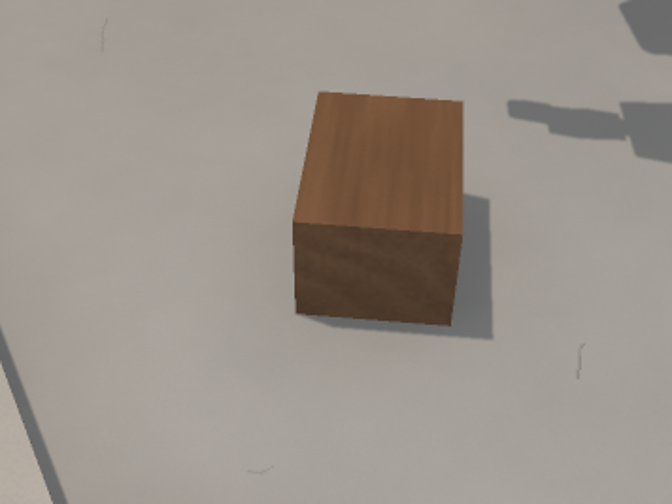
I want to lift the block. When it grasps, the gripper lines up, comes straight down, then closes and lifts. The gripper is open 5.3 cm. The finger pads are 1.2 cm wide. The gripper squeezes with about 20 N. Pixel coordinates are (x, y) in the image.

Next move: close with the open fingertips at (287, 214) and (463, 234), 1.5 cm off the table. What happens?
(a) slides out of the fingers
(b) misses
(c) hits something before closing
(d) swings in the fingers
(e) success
e
